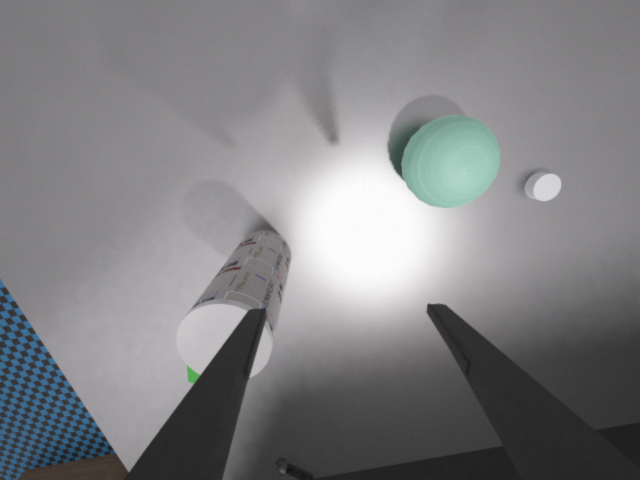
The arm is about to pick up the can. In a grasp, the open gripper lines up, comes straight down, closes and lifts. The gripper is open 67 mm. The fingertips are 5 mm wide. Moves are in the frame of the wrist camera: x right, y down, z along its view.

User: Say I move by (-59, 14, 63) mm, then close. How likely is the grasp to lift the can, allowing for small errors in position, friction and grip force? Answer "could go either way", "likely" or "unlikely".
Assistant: could go either way
